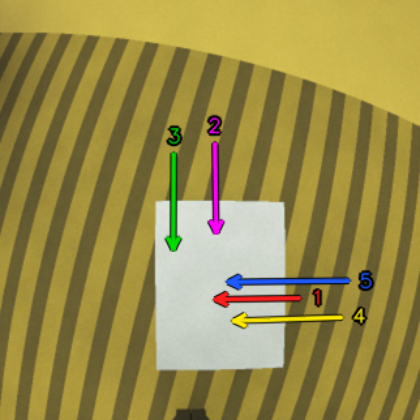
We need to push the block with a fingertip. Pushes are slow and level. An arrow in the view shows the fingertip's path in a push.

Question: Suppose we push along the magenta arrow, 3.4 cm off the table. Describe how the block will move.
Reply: It slides along with almost no turn.
